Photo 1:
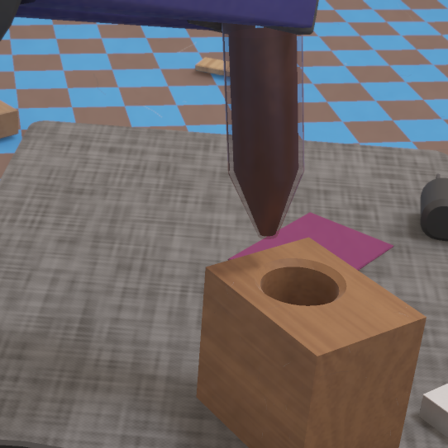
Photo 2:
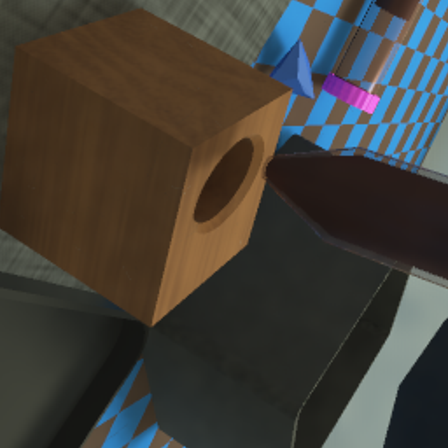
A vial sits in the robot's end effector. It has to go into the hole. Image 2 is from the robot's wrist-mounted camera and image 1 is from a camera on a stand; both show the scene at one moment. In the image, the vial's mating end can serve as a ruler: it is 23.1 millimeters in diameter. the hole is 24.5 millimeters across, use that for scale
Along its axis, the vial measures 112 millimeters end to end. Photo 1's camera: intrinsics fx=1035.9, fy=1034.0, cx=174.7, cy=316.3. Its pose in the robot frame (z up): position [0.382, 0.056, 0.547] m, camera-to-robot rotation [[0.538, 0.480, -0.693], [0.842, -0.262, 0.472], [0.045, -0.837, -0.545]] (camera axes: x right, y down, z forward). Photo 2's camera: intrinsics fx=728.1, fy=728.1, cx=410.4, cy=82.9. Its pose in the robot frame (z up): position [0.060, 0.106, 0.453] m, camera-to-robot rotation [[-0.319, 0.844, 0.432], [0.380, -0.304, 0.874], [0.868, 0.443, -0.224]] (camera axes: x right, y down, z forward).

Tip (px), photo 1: (267, 236)
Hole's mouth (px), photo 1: (300, 281)
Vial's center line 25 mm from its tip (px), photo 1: (265, 157)
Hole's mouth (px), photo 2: (230, 183)
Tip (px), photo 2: (268, 167)
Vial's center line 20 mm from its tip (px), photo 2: (342, 193)
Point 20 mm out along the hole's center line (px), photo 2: (296, 222)
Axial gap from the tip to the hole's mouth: 10 mm
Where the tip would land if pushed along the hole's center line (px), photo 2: (232, 147)
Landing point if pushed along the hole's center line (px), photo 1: (264, 265)

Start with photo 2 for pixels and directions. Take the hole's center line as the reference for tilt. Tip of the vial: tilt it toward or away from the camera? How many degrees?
Toward, 7°

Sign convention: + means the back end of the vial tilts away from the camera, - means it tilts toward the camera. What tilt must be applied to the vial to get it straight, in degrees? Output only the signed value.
+7

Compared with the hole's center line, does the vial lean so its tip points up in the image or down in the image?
Down

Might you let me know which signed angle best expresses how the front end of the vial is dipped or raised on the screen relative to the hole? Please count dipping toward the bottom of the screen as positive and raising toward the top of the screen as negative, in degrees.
+9°

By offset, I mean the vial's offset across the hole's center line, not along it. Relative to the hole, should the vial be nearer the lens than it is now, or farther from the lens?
Farther

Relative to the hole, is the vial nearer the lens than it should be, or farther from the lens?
Nearer

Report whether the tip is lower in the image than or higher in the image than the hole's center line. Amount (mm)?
8 mm higher

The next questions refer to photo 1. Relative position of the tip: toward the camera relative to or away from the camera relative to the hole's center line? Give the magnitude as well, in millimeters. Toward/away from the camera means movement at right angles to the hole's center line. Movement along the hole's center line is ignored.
8 mm away

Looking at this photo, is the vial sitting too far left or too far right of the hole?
It's sitting too far left.
